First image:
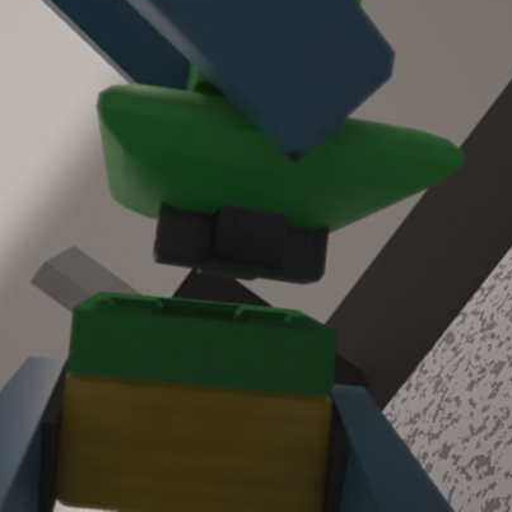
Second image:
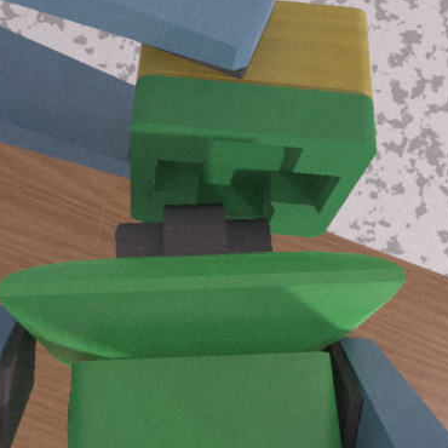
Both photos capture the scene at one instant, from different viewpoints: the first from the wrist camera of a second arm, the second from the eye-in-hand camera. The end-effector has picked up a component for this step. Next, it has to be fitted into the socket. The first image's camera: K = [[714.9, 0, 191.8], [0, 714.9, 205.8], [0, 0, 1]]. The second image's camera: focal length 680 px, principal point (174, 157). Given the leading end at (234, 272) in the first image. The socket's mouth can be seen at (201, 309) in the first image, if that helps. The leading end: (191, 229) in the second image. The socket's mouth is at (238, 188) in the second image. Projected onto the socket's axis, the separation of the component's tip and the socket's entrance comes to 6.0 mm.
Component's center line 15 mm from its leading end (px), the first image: (247, 166)
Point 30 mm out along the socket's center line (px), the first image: (220, 106)
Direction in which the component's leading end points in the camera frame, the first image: [-0.14, 0.97, -0.18]
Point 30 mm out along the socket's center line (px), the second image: (231, 391)
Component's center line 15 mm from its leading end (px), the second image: (196, 328)
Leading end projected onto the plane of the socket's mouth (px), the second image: (194, 194)
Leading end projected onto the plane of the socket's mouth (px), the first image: (230, 315)

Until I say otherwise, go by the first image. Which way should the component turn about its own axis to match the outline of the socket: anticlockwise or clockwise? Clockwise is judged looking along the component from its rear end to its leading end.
Clockwise

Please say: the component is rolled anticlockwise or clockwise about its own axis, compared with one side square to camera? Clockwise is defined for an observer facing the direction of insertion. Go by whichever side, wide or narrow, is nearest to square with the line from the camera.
Anticlockwise

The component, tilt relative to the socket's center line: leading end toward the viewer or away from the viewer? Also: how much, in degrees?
7 degrees toward

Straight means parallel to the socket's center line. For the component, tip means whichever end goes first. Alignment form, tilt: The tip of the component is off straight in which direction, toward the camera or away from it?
The tip is off straight by 7° toward the camera.

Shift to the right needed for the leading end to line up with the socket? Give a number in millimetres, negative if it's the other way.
-4.1

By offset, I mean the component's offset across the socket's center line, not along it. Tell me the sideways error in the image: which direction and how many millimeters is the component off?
Right, 4.1 mm

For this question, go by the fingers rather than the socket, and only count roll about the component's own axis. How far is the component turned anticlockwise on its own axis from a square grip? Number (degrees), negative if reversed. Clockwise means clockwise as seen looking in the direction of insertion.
3

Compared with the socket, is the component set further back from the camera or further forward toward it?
Further forward

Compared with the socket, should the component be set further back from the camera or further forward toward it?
Further back

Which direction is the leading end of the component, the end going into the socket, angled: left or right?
left

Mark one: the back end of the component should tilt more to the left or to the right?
left

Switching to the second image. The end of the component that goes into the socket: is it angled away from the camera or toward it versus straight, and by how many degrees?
Toward the camera, 3°

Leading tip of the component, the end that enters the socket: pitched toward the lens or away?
Toward the lens

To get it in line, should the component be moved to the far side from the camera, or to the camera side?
To the camera side, 3.2 mm.
